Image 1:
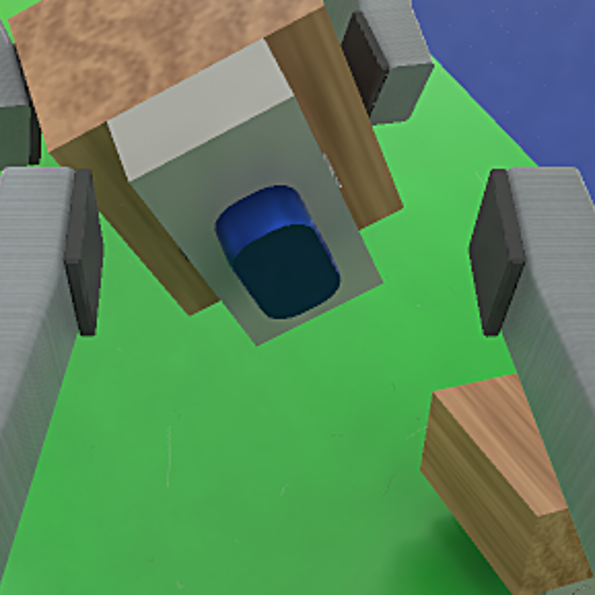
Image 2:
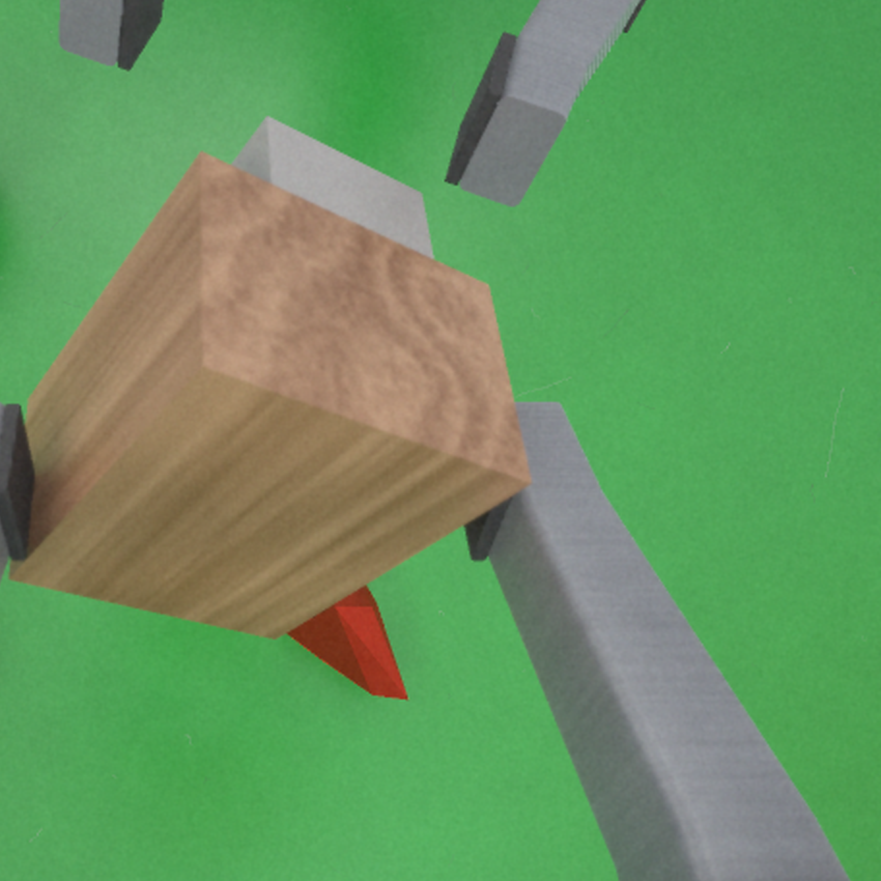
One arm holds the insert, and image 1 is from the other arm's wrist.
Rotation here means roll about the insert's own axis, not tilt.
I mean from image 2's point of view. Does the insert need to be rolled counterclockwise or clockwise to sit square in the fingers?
counterclockwise
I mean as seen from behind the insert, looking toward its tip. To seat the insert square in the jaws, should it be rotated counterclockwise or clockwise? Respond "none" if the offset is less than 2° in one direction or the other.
counterclockwise
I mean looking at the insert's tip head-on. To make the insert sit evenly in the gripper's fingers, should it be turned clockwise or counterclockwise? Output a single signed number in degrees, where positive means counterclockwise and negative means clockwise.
-30
